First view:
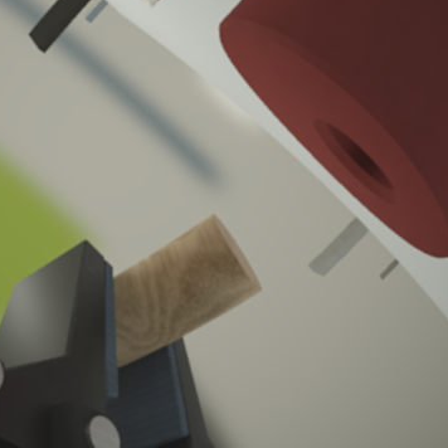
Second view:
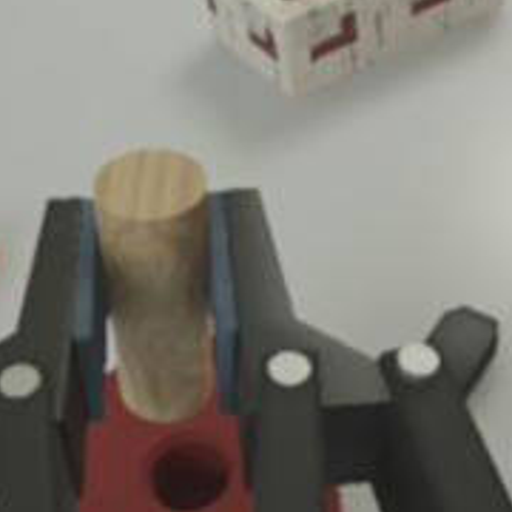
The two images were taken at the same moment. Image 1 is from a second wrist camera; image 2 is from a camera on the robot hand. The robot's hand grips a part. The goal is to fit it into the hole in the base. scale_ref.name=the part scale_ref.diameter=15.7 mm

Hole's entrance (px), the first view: (355, 162)
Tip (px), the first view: (238, 251)
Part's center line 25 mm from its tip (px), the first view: (119, 321)
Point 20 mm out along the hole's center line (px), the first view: (267, 252)
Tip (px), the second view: (166, 385)
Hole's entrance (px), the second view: (187, 472)
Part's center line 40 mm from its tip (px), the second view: (151, 205)
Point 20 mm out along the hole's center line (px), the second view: (164, 416)
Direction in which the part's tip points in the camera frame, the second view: [0.05, 0.73, 0.68]
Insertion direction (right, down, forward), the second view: [0.22, 0.68, 0.70]
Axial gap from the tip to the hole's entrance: 0.024 m
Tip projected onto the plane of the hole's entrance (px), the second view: (193, 454)
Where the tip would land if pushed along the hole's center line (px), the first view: (338, 149)
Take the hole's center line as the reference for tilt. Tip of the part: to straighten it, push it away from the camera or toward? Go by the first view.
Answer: Toward
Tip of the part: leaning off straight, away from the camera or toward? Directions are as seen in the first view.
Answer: Away
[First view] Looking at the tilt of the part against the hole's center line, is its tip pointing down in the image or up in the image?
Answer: Down
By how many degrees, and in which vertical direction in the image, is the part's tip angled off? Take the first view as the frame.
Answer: 9° down
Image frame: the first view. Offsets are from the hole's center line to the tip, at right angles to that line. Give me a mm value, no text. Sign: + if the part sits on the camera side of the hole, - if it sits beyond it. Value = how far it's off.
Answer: -2
